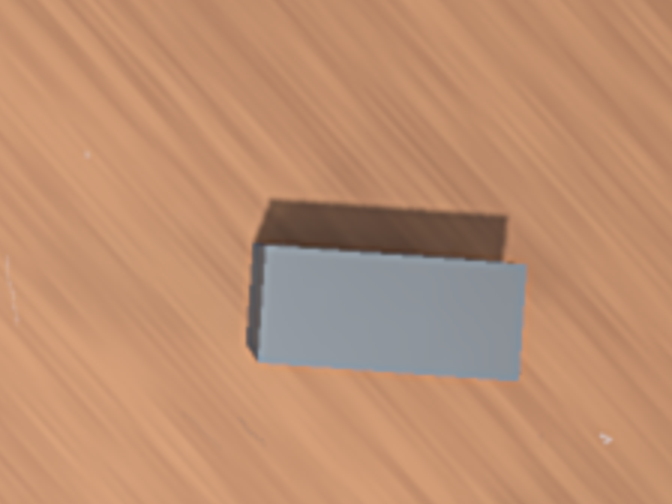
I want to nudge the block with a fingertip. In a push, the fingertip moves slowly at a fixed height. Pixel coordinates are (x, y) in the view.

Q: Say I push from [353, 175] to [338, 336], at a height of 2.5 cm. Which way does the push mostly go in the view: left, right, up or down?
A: down

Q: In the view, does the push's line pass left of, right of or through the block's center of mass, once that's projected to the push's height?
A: Left of it

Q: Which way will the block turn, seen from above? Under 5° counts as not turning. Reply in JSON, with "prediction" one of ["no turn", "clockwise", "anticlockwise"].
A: {"prediction": "anticlockwise"}
